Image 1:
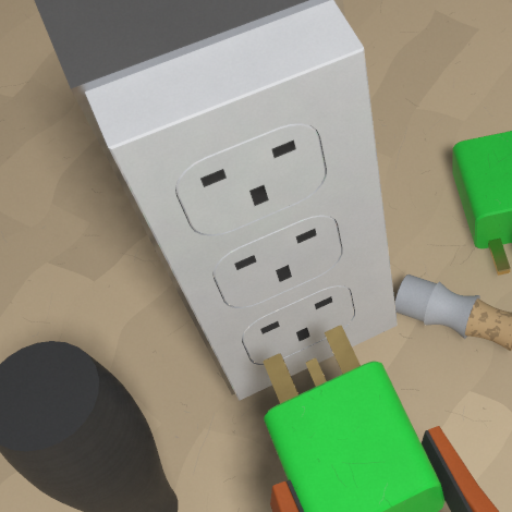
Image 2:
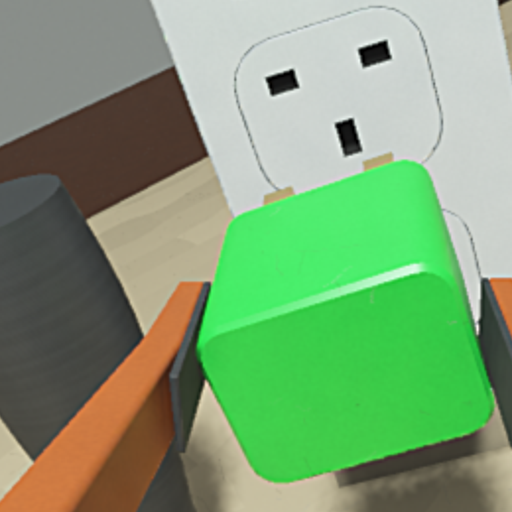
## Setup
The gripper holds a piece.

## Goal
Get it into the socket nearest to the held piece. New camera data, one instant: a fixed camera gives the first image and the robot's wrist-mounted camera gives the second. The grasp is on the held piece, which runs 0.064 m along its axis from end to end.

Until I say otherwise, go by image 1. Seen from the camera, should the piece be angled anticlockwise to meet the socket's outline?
No
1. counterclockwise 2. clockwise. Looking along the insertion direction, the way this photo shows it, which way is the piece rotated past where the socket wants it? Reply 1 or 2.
1
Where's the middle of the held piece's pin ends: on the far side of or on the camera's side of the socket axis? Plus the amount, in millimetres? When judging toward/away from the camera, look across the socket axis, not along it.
15 mm to the far side
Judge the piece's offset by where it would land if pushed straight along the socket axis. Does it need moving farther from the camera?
No.
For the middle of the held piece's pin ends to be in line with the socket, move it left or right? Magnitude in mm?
5 mm right
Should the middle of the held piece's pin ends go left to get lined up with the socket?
no
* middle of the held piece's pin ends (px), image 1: x=308, y=355
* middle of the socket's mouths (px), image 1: x=280, y=263
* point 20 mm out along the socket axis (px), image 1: x=303, y=309
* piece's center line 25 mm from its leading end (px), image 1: x=336, y=417
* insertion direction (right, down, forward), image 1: [-0.47, -0.74, 0.47]
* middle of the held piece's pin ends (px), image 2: x=345, y=220
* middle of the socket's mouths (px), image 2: x=339, y=107
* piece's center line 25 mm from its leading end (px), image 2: x=345, y=272
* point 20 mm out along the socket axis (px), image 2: x=343, y=134
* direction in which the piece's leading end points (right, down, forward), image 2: [0.02, -0.51, 0.86]
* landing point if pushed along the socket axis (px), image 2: x=340, y=173
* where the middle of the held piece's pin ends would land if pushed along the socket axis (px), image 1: x=276, y=289
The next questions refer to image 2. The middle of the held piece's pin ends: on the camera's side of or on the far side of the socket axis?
far side
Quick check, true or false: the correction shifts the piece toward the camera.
True
